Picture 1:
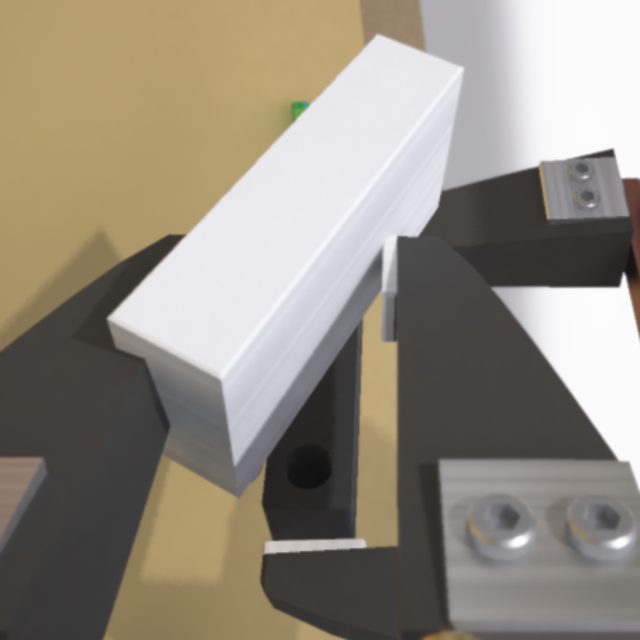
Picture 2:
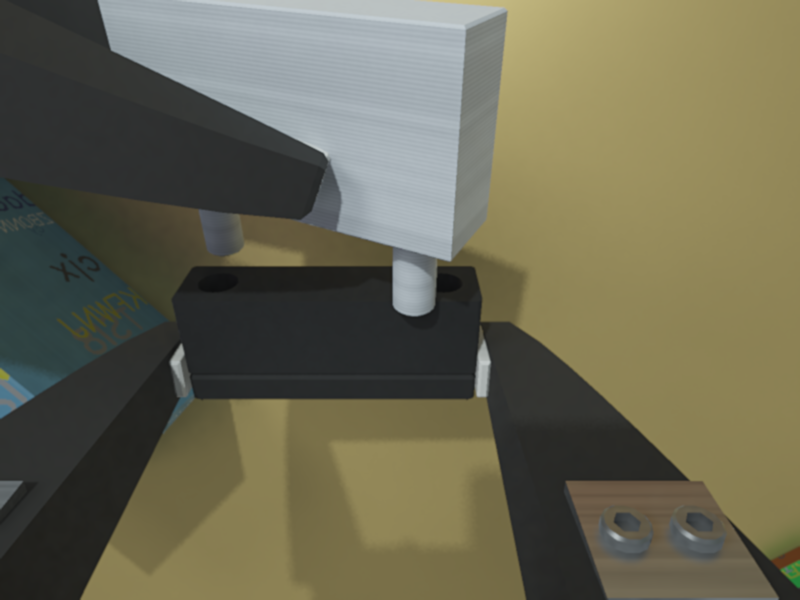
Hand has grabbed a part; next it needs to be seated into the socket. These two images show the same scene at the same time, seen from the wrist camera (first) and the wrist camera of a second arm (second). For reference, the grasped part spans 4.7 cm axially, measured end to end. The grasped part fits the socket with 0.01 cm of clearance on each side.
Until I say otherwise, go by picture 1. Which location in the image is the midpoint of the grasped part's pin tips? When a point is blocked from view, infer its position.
[311, 363]
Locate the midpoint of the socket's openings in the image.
[317, 351]
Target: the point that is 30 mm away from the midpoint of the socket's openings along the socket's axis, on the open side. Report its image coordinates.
[304, 242]
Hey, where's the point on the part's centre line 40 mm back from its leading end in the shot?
[313, 206]
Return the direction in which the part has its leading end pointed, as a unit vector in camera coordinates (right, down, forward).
[-0.09, 0.65, 0.76]
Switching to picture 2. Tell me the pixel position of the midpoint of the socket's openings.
[330, 282]
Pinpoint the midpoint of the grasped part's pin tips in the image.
[313, 275]
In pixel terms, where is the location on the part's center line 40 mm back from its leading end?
[291, 48]
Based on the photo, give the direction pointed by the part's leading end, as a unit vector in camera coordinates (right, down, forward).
[0.00, 0.82, 0.58]
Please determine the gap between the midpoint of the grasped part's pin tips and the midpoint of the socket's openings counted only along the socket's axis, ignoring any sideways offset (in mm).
1.2 mm
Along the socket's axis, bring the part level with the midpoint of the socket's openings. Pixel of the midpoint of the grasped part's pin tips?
[313, 280]
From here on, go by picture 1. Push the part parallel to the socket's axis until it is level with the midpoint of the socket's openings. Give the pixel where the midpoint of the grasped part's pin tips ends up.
[311, 367]
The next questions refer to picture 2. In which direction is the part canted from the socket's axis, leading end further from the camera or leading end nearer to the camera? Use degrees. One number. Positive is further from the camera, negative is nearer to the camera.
4
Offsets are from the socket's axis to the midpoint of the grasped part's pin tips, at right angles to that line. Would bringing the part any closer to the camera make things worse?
No
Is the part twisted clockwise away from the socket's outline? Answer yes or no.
Yes
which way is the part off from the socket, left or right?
left
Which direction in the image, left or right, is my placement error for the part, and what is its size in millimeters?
Left, 3.1 mm
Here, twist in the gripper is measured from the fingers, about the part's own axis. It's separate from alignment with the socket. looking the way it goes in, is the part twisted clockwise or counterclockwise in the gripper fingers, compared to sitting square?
clockwise
